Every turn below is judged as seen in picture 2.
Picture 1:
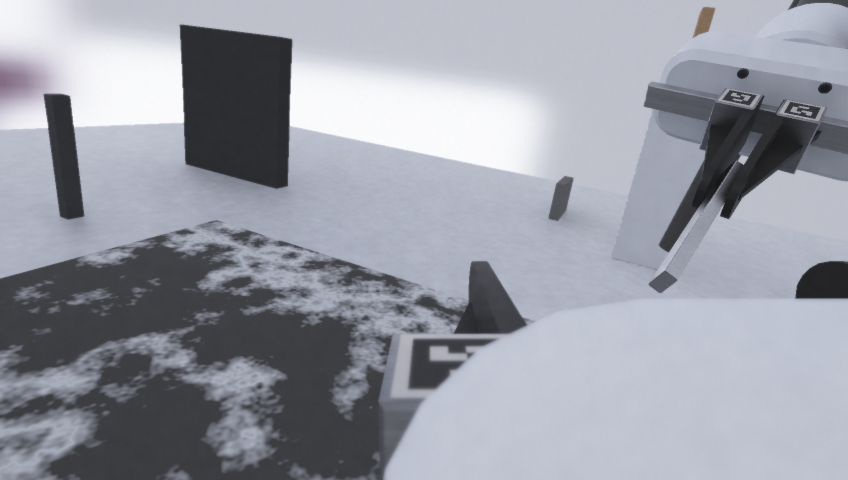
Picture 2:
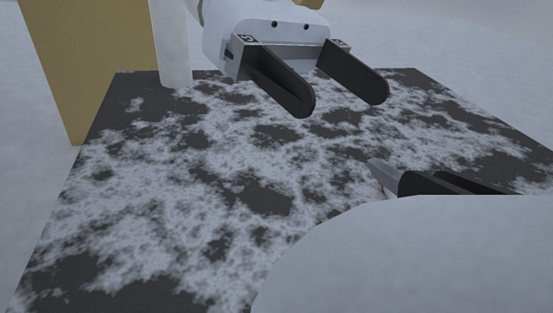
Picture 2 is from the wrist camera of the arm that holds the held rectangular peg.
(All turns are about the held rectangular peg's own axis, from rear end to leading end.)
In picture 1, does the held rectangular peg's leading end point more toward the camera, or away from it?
toward

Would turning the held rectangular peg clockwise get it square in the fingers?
yes
